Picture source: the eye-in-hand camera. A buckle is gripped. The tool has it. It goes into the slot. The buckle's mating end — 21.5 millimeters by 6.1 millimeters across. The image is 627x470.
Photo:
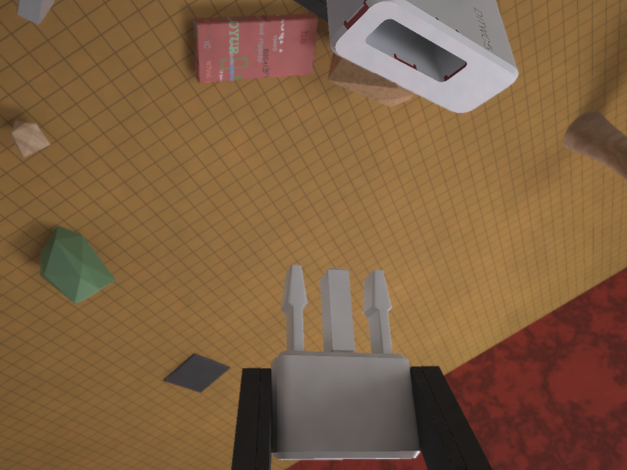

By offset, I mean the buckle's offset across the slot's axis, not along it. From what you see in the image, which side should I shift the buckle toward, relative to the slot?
The right
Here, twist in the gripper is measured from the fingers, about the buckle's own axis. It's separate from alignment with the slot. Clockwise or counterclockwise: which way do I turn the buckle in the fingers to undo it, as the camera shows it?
counterclockwise
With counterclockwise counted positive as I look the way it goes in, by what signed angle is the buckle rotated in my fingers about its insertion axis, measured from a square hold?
-11°
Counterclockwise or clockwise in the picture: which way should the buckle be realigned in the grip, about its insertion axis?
counterclockwise
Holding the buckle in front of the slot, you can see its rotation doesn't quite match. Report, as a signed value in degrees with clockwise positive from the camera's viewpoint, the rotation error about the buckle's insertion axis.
-22 degrees
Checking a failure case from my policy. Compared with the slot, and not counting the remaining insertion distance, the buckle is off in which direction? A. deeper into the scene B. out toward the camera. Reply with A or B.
A
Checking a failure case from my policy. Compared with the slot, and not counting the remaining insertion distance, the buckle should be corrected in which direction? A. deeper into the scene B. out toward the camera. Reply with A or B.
B
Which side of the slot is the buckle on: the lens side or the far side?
the far side
